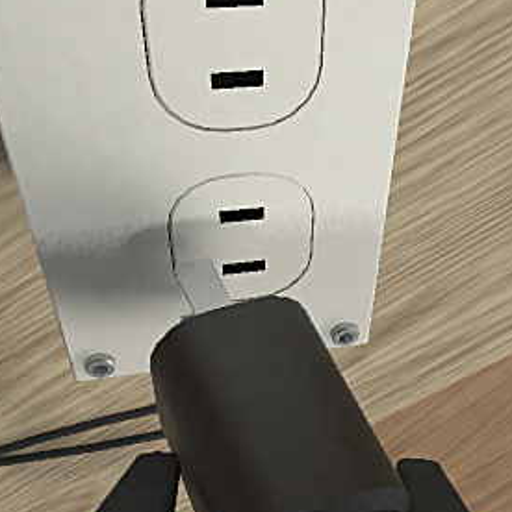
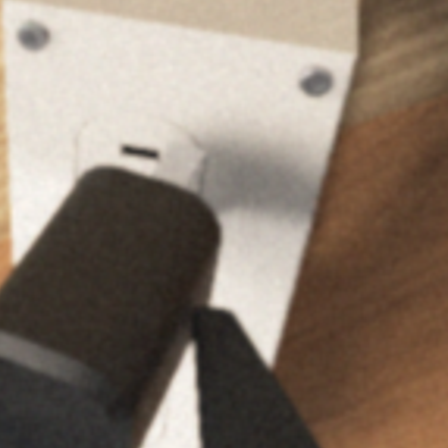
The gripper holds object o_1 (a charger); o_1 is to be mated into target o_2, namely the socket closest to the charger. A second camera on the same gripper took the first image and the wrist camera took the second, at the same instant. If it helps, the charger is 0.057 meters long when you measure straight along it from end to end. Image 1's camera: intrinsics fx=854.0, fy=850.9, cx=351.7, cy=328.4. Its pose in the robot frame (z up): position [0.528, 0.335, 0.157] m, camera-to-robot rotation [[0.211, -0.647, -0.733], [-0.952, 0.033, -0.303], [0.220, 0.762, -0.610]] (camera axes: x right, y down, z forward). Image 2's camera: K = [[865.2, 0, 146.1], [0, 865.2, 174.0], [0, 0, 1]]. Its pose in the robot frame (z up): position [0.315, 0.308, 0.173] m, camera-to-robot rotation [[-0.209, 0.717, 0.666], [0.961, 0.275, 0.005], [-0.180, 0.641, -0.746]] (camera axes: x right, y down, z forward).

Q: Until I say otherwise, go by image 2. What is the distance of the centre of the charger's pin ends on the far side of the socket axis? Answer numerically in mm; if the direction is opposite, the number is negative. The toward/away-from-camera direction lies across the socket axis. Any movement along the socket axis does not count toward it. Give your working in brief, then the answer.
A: Image 2: leading end at x=185, y=174, socket at x=137, y=177
Image 1: leading end at x=194, y=288, socket at x=243, y=242
Let g be the gap along the axis, d the offset away from image 2's camera, and s the offset to the right in image 2
s ≈ 8.4 mm
In image 2 it looks -3.0 mm out along the axis: 0.67 g + 0.74 d - 0.03 s = -3.0
In image 1 it looks 6.4 mm out along the axis: 0.71 g - 0.69 d - 0.16 s = 6.4
Solving: g = 3.9 mm, d = -7.2 mm
Answer: -7.2
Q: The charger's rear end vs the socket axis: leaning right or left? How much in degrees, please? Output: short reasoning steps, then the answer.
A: Leading end at x=185, y=174
50 mm back along its center line: x=60, y=388
If it were straight, that would be at x=132, y=406
The difference has a component of 74.6 px left
At about 7.17 px/mm, that's 74.6 / 7.17 = 10.4 mm
Its rear end leans asin(10.4 / 50) = 12° that way, so its leading end points right
Answer: left, 12°
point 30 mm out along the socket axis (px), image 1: x=271, y=380
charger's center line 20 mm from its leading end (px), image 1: x=233, y=373
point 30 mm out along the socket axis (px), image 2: x=103, y=295
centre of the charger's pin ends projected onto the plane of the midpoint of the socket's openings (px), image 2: x=188, y=161
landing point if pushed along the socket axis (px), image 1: x=192, y=272
